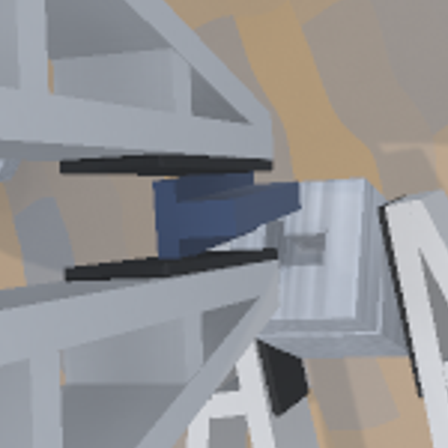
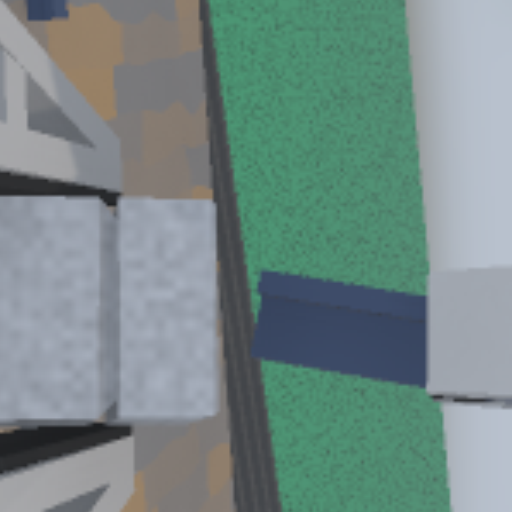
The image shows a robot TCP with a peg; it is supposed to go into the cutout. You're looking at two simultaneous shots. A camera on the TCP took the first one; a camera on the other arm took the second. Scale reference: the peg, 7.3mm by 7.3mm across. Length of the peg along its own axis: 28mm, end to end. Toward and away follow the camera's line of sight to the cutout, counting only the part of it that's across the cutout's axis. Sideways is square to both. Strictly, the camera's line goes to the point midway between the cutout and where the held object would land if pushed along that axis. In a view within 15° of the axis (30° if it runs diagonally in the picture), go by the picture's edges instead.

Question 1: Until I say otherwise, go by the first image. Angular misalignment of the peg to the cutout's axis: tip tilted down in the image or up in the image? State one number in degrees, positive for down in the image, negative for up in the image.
-12
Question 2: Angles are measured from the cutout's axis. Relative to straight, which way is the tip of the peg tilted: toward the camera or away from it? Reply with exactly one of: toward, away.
away
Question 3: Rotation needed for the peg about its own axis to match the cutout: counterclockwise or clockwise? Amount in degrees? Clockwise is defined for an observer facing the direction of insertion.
2° clockwise
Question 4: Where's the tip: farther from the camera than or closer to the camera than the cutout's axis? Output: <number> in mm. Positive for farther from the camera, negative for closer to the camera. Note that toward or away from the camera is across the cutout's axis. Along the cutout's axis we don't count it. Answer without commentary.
3.0
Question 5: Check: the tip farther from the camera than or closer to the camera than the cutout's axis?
Farther
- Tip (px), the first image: [268, 197]
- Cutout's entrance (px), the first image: [291, 248]
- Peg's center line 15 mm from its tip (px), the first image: [234, 207]
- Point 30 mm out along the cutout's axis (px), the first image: [159, 158]
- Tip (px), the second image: [262, 316]
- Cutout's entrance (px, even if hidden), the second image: [203, 318]
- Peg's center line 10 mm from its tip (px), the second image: [374, 335]
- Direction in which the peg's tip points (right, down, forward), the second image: [-0.97, -0.15, 0.20]
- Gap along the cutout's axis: 5.8 mm
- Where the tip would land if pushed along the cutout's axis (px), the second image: [196, 316]
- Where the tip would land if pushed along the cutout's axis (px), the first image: [289, 212]
